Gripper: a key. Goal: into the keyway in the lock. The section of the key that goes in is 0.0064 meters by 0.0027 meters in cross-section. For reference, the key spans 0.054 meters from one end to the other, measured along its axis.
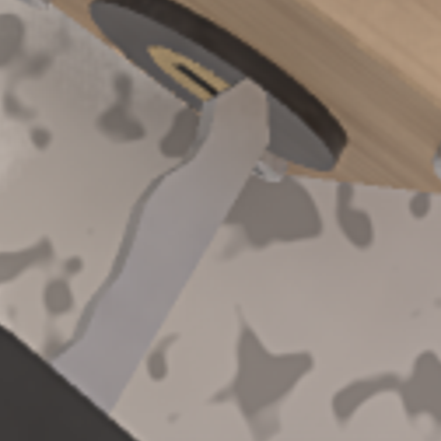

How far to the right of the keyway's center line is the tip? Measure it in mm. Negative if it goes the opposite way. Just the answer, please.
3.0
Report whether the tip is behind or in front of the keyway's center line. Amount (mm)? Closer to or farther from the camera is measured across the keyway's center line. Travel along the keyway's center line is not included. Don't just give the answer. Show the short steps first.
Tip at x=249, y=88, keyway at x=208, y=87
Gap along the axis ≈ 0.5 mm
Pushed straight in, it lands at x=252, y=83
Its miss has a component of 27.8 px toward the viewer
Scale that way ≈ 2.37 px/mm
Offset = 27.8 / 2.37 = 11.7 mm
Answer: In front, 11.7 mm
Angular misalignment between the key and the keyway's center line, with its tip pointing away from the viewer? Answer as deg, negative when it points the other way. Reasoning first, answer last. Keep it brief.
If it were straight, the key would be seen about 78° from end-on
It's seen about 67° from end-on
Its rear end leans 78 - 67 = 11° toward the viewer, so its tip points away from the viewer
Answer: 11
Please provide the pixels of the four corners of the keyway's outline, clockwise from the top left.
x=170, y=64, x=182, y=63, x=246, y=110, x=233, y=110
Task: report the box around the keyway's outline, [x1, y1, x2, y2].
[170, 63, 246, 110]
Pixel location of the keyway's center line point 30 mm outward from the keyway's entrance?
x=17, y=407
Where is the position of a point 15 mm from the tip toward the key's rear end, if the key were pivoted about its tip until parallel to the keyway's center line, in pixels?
x=152, y=255
